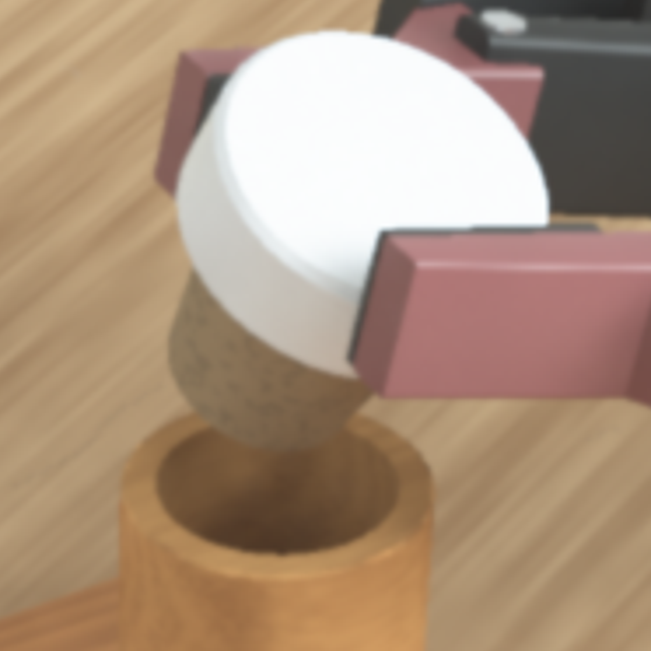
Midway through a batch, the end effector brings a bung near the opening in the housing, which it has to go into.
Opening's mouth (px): [277, 484]
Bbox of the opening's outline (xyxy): [156, 416, 399, 555]
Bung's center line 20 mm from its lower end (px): [333, 250]
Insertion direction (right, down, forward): [0.04, 0.76, 0.65]
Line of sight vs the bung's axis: 43°
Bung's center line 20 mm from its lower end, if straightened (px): [267, 201]
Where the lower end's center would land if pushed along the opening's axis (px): [258, 444]

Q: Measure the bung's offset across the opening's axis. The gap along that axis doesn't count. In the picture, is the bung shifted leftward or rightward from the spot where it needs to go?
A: It's shifted leftward.

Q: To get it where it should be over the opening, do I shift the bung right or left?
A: right

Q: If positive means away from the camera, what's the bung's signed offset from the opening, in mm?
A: +7 mm

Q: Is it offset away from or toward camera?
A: Away

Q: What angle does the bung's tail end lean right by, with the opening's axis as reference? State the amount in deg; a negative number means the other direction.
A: 20

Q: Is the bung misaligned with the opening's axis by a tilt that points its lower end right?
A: No

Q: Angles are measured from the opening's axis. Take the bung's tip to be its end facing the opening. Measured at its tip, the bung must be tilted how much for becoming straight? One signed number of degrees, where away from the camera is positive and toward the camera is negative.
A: -17°

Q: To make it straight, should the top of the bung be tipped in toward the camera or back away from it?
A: It should be tipped 17 degrees back away from the camera.
